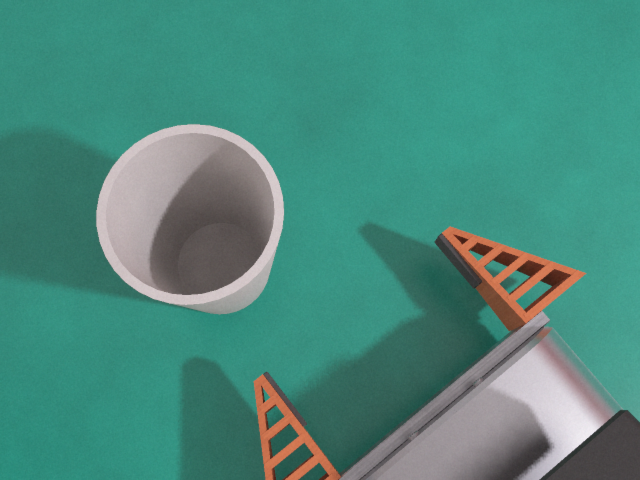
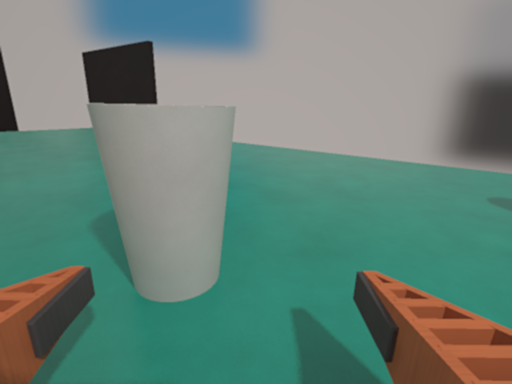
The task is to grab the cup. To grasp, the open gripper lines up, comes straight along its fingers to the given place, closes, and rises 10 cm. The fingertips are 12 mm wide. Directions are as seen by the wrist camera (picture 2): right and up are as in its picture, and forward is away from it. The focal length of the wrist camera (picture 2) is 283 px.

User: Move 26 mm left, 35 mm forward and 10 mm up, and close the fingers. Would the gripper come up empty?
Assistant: Yes
